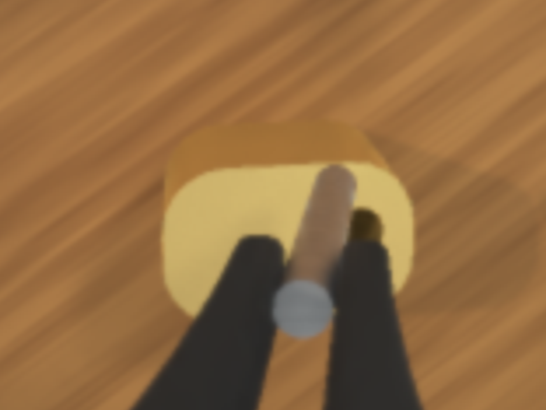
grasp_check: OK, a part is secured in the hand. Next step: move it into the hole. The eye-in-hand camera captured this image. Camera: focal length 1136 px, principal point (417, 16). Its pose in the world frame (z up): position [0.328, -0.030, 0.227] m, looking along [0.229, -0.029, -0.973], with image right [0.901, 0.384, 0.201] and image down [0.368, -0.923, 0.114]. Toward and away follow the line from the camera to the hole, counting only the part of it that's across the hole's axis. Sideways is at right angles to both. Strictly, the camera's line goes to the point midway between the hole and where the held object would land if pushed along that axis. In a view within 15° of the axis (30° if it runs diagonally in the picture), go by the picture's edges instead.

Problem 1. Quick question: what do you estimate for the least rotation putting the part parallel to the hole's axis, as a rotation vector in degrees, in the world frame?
[-4, 11, 0]

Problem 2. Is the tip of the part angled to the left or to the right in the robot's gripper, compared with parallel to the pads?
Right

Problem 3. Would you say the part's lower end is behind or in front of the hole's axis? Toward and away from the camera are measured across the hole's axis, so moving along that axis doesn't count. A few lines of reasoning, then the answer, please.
Tip at (335, 185), hole at (360, 231)
Gap along the axis ≈ 20.1 mm
Pushed straight in, it lands at (320, 155)
Its miss has a component of 86.3 px toward the viewer
Scale that way ≈ 5.56 px/mm
Offset = 86.3 / 5.56 = 15.5 mm
Answer: In front

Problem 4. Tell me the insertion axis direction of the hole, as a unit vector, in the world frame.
[0.00, 0.00, -1.00]

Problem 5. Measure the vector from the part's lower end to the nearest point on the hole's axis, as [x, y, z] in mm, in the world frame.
[11.8, -10.1, 0.0]

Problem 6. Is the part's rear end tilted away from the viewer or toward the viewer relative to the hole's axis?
Toward

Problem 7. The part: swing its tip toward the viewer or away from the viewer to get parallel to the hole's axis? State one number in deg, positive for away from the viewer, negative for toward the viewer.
-5

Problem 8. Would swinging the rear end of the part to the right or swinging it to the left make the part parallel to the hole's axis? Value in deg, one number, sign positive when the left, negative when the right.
-10

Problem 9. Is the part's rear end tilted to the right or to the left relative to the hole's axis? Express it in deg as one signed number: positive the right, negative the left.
-10
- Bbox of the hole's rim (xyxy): [336, 208, 383, 254]
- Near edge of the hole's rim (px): (349, 211)
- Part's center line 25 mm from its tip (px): (322, 235)
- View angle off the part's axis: 16°
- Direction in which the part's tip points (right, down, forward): [0.00, -0.11, 0.99]
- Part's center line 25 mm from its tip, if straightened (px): (359, 234)
